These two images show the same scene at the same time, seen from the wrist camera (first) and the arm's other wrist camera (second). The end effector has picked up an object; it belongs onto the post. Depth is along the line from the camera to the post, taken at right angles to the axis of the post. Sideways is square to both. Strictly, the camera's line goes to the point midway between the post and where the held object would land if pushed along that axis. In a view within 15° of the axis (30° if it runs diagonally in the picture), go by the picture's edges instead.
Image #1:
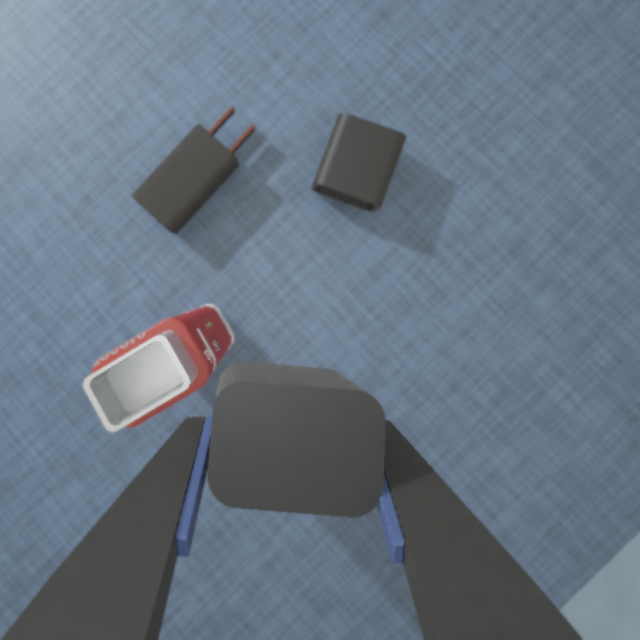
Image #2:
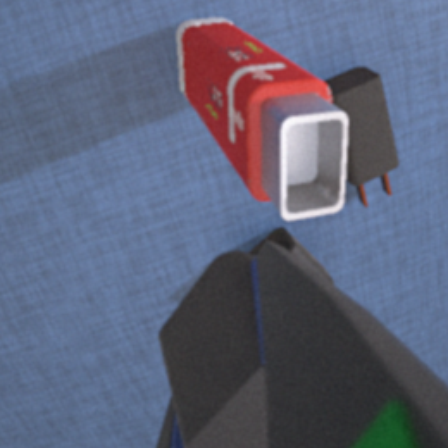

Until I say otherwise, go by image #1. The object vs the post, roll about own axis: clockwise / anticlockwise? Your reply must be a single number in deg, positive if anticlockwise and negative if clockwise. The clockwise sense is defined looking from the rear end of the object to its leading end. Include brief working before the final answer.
Across its leading end, its midline runs from (217, 406) to (347, 416)
Matched to the post, that would run from (226, 446) to (337, 377)
So it's rolled about 35° clockwise
Final answer: -35
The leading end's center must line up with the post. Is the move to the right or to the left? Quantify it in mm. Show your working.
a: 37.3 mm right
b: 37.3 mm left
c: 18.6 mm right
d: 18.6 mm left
Leading end at (282, 411), post at (136, 383)
Gap along the axis ≈ 6.5 mm
Pushed straight on, it lands at (281, 405)
Its miss has a component of 145.6 px to the right
Scale that way ≈ 3.9 px/mm
Offset = 145.6 / 3.9 = 37.3 mm
Final answer: b
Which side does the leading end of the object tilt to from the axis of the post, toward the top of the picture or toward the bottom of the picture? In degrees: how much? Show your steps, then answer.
Leading end at (282, 411)
30 mm back along its center line: (295, 444)
If it were straight, that would be at (284, 450)
The difference has a component of 6.8 px toward the top of the picture
At about 5.58 px/mm, that's 6.8 / 5.58 = 1.2 mm
Its rear end leans asin(1.2 / 30) = 2° that way, so its leading end points toward the bottom of the picture
Final answer: down, 2 deg
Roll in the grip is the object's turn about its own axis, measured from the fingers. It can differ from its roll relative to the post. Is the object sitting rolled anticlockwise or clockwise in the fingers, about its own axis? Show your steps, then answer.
Across its leading end, its midline runs from (217, 406) to (347, 416)
Square in the fingers, that would run from (217, 411) to (347, 410)
So it's rolled about 5° clockwise
Final answer: clockwise
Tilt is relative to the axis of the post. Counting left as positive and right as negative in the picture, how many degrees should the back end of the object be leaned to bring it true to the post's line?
4°
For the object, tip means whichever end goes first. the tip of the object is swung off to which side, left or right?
left
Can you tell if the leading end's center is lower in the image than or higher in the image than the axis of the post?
lower
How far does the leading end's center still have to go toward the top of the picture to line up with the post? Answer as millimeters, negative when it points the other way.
5.0
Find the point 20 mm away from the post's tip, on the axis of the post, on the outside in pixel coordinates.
(113, 400)
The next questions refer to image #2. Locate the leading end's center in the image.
(224, 309)
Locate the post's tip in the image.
(314, 167)
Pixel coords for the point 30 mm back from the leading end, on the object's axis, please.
(262, 408)
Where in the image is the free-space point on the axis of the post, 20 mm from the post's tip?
(353, 207)
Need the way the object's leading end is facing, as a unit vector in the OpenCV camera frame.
[-0.18, -0.41, 0.90]
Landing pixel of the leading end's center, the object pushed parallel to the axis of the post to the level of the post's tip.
(217, 293)
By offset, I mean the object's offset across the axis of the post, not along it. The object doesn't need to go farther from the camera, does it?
No, it doesn't.
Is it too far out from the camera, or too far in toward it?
Too far out from the camera, 15.5 mm.
